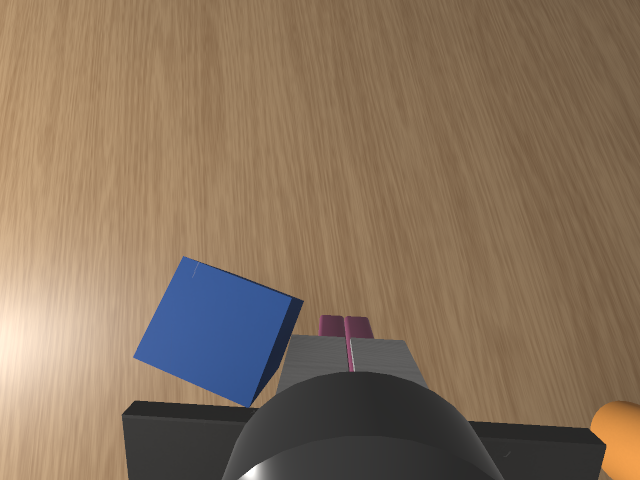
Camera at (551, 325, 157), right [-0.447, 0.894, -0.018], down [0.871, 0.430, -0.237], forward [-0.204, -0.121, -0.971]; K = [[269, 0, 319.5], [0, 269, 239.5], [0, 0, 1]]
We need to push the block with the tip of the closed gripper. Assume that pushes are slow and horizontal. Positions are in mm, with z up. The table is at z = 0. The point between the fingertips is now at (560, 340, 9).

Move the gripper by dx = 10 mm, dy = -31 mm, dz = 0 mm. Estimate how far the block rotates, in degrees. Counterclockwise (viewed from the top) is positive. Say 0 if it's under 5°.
0

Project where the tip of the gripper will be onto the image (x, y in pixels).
(281, 325)

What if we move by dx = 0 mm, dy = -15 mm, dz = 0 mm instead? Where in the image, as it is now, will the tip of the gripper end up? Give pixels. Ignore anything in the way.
(317, 321)

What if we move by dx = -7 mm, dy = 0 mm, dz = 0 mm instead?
(349, 321)
